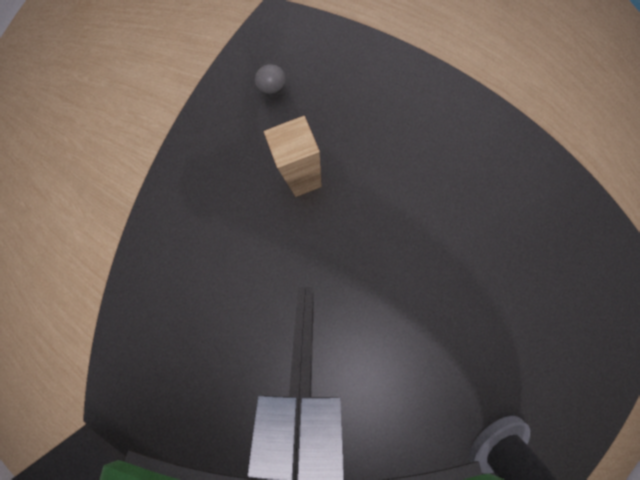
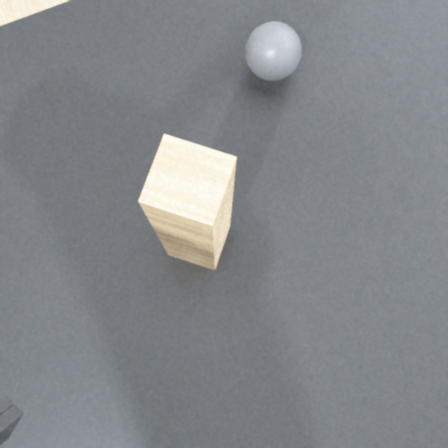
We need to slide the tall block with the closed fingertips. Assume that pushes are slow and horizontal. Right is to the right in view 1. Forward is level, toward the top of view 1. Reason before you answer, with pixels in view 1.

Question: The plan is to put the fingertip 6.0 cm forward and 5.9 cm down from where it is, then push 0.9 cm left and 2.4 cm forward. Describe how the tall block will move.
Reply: Center of mass: [298, 164]
Path: [311, 196] to [299, 165]
The push is 6.5 cm up, and the edge of the base is 1.3 cm past the center of mass.
Tipping takes table friction over about 0.2, and most tables have more.
Answer: It starts to tip over.
